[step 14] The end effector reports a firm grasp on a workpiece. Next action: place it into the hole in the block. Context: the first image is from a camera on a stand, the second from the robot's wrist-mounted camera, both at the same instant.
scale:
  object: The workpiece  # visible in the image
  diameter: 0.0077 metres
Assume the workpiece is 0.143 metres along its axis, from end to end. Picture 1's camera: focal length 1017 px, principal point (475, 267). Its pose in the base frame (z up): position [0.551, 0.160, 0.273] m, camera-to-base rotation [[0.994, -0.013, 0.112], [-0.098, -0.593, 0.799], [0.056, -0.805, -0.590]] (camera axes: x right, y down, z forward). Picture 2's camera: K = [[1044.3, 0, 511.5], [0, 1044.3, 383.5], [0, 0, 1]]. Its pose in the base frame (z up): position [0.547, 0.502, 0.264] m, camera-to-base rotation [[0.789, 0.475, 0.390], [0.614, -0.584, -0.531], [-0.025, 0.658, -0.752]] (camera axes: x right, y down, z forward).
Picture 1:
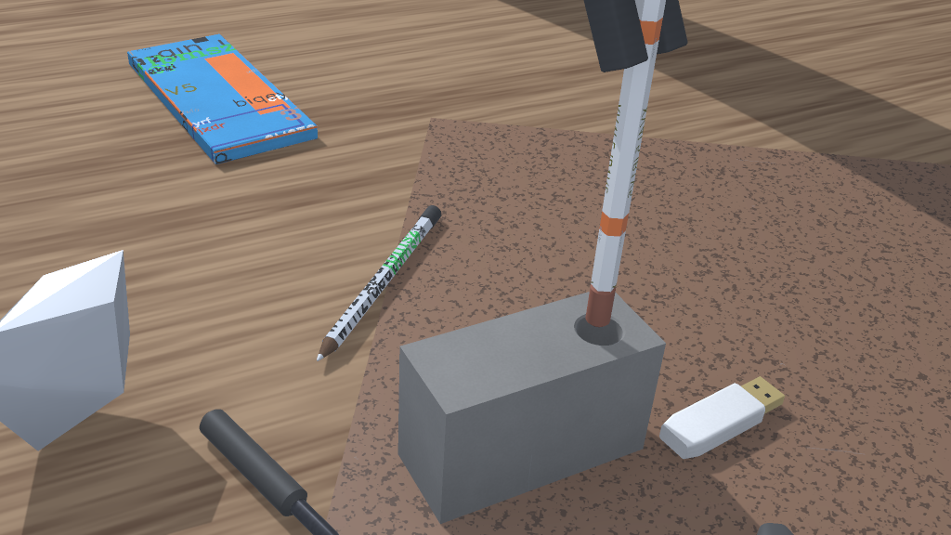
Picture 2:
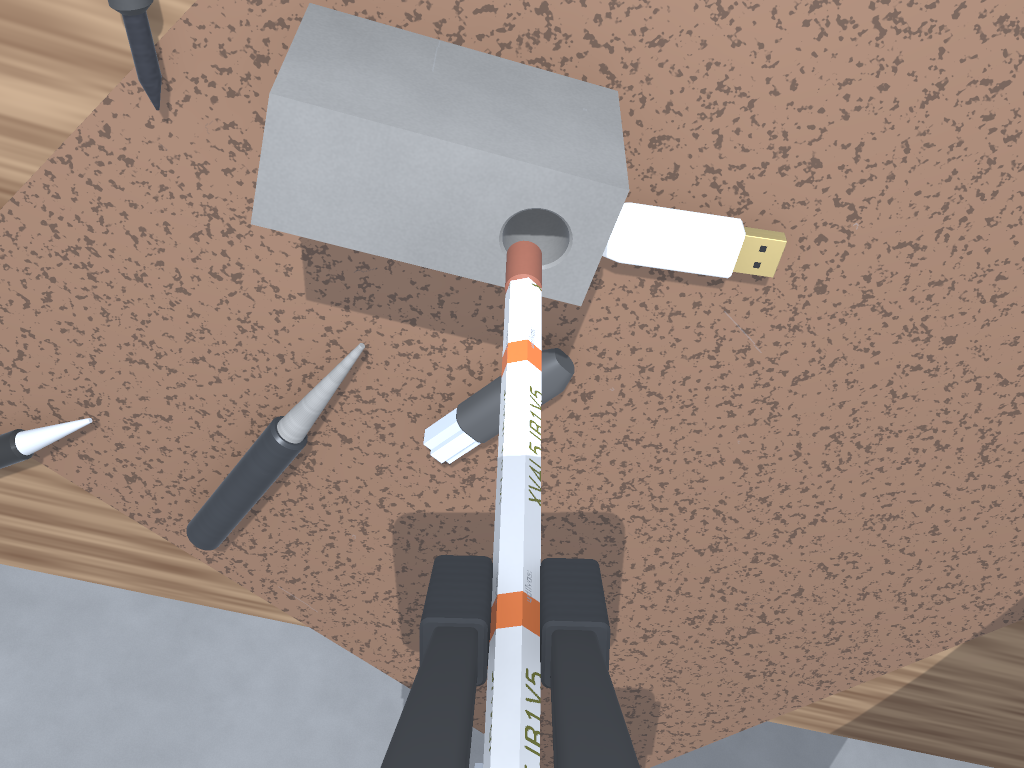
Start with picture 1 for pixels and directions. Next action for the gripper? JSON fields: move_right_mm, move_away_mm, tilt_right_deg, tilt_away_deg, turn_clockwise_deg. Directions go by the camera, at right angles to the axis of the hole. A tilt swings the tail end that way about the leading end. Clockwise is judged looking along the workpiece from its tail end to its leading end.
{"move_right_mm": 1.1, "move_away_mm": 2.3, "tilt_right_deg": 0, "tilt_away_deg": 0, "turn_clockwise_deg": 0}
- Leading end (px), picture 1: (597, 321)
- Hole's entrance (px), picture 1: (599, 328)
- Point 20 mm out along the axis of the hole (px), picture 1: (608, 278)
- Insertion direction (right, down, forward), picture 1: [-0.06, 0.81, 0.59]
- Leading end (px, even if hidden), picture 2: (524, 253)
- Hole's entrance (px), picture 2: (535, 239)
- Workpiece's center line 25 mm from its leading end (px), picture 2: (522, 323)
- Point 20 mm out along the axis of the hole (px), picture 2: (535, 293)
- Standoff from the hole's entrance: 5 mm
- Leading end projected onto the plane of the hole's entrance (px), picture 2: (524, 241)
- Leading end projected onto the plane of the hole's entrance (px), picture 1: (595, 332)
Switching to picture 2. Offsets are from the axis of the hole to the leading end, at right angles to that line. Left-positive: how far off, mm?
2 mm
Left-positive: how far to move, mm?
-2 mm
